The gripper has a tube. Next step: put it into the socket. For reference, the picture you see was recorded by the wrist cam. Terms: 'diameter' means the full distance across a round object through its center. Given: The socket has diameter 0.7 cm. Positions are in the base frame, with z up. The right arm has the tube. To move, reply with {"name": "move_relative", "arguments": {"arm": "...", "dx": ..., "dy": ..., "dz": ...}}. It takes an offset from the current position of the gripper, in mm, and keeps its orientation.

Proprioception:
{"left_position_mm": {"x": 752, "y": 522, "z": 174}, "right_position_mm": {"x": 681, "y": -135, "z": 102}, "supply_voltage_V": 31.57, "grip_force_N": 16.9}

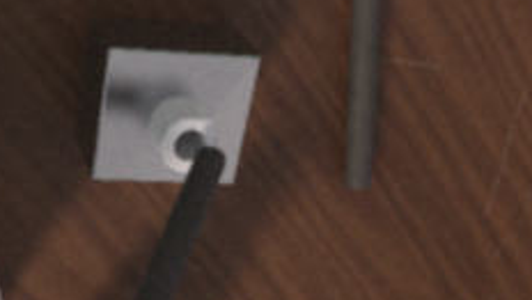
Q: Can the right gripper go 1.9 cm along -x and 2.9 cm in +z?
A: {"name": "move_relative", "arguments": {"arm": "right", "dx": -19, "dy": 0, "dz": 29}}

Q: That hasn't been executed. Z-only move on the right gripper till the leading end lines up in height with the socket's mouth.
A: {"name": "move_relative", "arguments": {"arm": "right", "dx": 0, "dy": 0, "dz": -3}}
